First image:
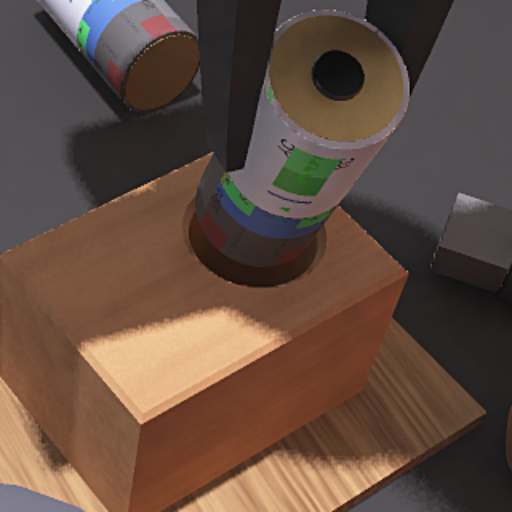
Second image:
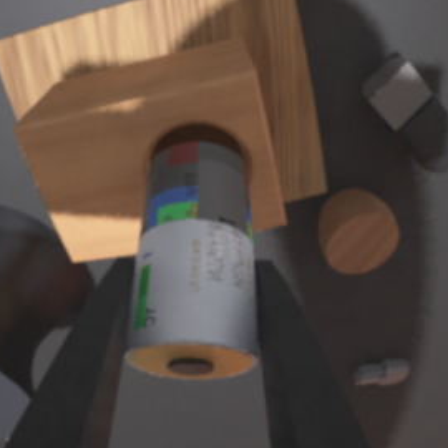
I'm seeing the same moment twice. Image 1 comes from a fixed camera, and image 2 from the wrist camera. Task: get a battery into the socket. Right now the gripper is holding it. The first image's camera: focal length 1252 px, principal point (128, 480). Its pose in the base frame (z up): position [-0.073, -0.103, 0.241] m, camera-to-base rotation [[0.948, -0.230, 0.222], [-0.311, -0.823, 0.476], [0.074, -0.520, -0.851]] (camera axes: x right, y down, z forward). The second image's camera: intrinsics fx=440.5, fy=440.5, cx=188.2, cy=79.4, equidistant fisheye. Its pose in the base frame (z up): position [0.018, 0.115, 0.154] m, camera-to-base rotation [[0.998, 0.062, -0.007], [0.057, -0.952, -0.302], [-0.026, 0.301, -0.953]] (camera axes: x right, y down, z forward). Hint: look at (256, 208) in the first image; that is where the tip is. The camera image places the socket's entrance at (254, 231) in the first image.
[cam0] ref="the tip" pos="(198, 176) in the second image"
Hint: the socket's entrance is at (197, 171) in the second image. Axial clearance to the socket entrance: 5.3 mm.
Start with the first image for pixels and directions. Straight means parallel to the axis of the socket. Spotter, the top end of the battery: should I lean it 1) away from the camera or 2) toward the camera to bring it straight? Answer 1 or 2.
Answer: 1

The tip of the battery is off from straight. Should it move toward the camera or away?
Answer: toward
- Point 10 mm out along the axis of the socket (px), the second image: (197, 190)
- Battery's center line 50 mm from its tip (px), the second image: (190, 364)
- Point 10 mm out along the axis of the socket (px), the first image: (262, 197)

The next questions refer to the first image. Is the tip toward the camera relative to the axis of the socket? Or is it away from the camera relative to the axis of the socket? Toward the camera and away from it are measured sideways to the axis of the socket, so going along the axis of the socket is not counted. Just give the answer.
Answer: Away

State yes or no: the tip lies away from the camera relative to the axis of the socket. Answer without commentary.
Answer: Yes
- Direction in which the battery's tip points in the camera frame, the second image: [0.04, -0.59, 0.81]
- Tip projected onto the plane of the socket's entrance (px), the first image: (252, 226)
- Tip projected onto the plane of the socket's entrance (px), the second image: (198, 166)

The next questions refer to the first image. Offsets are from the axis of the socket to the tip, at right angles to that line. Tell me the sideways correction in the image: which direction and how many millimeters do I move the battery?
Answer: Right, 0.6 mm

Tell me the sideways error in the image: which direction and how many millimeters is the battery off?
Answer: Left, 0.6 mm

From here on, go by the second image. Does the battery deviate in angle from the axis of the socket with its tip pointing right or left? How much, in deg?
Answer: Right, 1°

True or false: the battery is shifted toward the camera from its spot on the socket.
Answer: True
